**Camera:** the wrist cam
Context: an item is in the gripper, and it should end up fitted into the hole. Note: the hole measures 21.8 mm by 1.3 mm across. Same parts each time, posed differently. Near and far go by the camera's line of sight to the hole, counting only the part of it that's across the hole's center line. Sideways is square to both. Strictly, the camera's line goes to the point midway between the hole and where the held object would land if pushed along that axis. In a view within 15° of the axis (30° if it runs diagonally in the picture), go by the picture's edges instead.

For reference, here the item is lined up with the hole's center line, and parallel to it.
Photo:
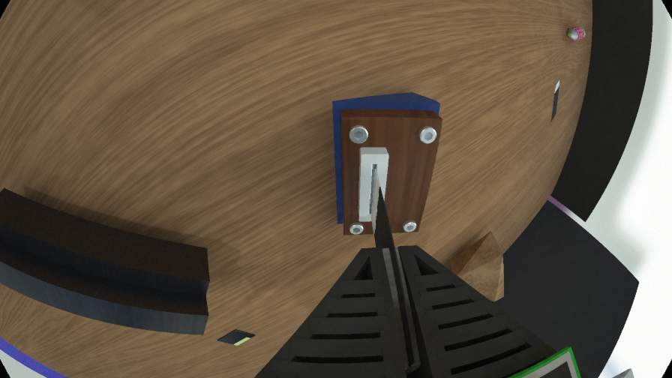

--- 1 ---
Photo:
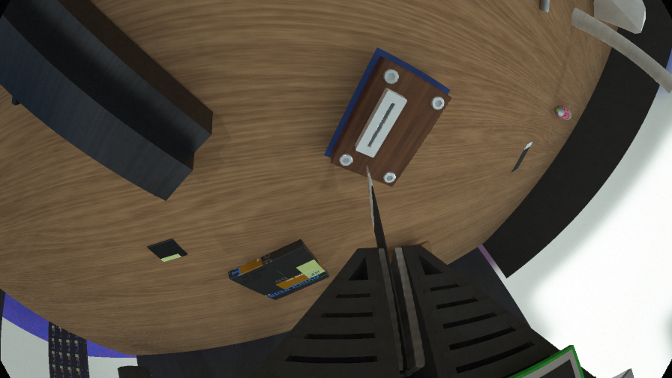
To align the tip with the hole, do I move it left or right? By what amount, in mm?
10.2 mm right
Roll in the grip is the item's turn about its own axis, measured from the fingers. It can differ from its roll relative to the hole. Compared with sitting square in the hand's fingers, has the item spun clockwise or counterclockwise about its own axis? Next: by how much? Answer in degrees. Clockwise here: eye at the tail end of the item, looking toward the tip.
7° counterclockwise
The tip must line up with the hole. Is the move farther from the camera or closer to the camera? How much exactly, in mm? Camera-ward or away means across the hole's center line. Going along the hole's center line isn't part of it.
10.4 mm closer
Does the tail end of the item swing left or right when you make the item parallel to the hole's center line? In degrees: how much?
2° left
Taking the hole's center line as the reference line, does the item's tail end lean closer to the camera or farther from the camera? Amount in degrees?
3° farther

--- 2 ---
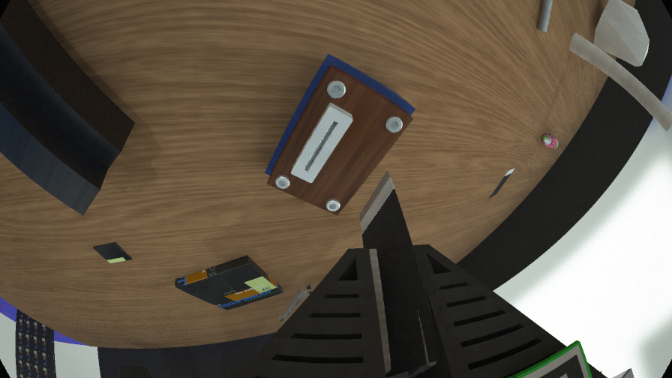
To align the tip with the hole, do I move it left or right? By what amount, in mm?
17.5 mm left
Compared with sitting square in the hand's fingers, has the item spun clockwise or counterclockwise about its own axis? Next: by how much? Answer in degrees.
24° clockwise
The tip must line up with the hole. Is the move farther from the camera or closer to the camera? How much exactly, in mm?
14.6 mm closer
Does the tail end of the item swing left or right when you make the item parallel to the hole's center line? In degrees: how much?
1° left
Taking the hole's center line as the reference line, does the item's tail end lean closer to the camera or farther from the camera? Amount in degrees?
0°

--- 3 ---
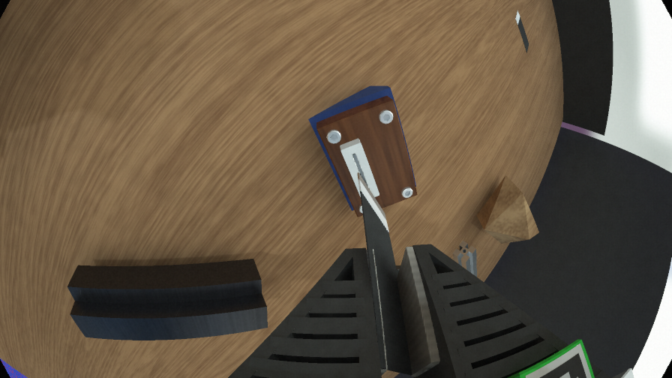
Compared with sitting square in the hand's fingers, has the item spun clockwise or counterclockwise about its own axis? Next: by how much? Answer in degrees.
30° counterclockwise
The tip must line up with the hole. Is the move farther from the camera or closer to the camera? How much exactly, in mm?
6.0 mm farther
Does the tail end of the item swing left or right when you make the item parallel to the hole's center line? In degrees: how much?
5° right

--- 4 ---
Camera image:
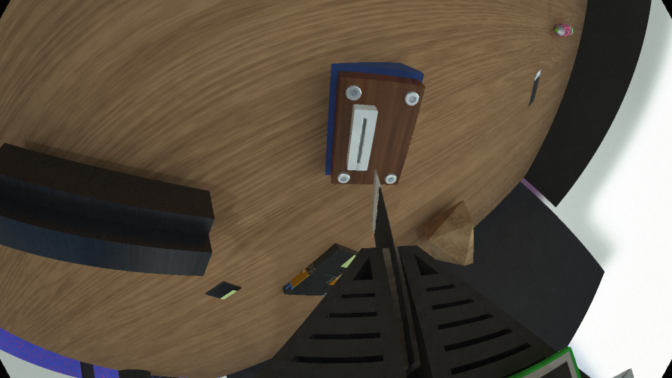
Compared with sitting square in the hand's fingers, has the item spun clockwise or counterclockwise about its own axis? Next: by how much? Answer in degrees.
0°
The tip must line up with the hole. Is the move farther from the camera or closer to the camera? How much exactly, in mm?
5.8 mm closer
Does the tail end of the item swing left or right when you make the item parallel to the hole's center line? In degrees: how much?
1° right
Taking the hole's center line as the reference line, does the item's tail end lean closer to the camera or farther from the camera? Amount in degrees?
8° closer

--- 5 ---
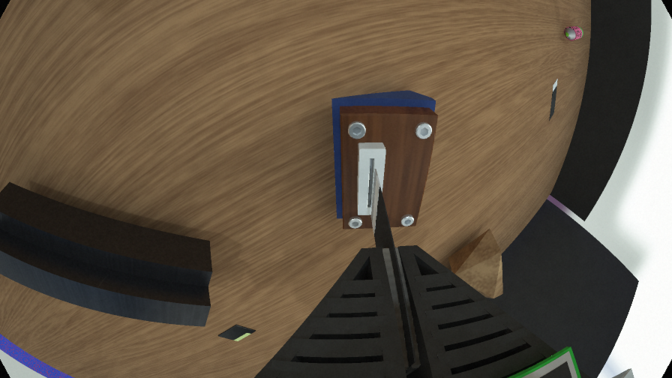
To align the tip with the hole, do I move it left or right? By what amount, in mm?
0.3 mm left
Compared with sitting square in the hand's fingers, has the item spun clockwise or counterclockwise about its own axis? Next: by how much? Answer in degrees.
0°
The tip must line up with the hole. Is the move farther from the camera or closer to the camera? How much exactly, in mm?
0.1 mm closer
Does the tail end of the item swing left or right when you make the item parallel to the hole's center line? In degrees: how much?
0°
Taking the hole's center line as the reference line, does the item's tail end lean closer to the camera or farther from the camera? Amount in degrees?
0°

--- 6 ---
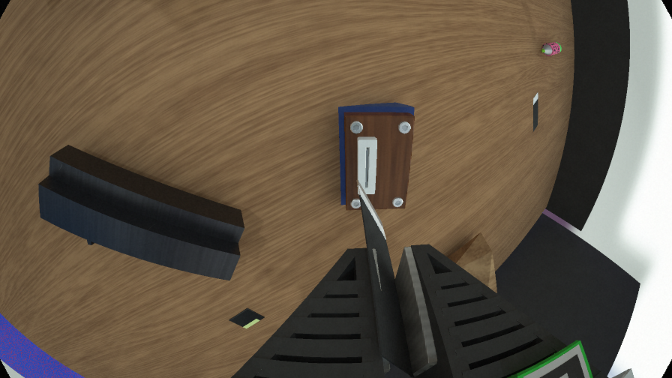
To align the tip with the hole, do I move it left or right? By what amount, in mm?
2.2 mm right
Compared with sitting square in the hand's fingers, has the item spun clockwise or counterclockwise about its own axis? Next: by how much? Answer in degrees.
27° counterclockwise
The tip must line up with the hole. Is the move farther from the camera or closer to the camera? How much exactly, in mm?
3.1 mm farther
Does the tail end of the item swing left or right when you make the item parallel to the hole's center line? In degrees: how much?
0°
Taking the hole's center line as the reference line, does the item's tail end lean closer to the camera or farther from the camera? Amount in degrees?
0°

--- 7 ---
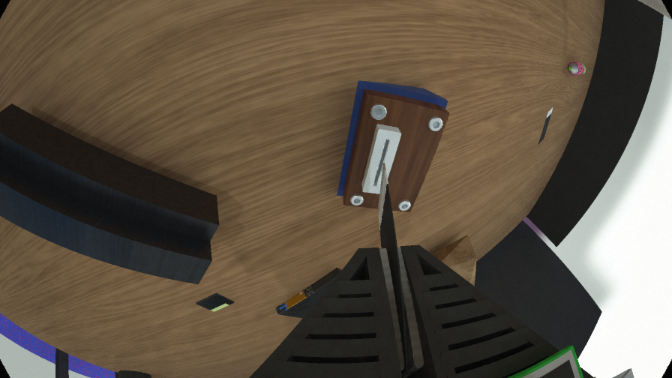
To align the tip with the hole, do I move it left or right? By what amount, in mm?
2.1 mm right
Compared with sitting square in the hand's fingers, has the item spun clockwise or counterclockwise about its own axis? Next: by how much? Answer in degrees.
0°
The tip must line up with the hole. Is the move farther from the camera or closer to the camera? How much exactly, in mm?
1.1 mm farther
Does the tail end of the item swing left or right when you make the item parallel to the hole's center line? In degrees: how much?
4° right
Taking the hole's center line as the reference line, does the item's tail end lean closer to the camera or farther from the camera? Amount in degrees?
4° farther
